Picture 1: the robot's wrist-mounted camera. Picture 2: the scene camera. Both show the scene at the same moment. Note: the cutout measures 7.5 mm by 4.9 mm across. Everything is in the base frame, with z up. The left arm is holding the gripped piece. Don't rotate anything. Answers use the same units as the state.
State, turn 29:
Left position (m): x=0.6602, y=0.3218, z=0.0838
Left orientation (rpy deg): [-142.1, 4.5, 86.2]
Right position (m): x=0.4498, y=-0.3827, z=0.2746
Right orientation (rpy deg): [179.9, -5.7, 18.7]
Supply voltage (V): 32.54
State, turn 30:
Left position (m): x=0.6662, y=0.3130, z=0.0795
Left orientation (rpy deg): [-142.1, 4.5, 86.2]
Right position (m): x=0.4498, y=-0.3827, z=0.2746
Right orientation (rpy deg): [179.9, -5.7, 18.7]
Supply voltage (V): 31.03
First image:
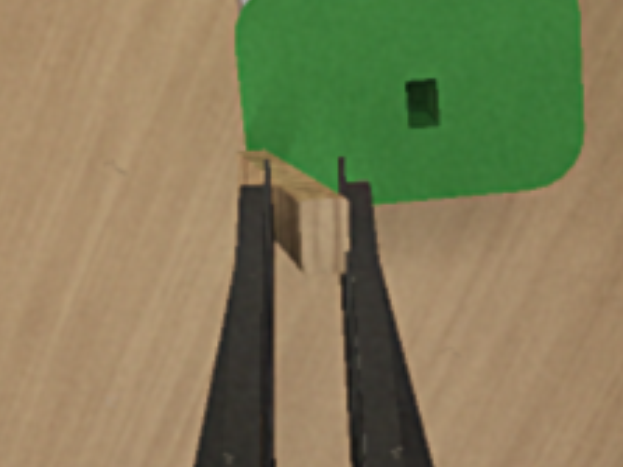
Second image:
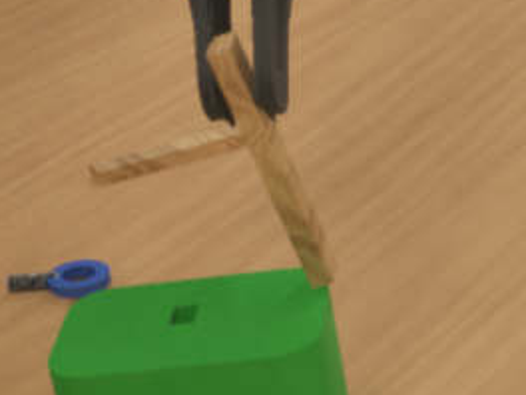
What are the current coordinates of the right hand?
x=0.4498, y=-0.3827, z=0.2746
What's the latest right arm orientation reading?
[179.9, -5.7, 18.7]
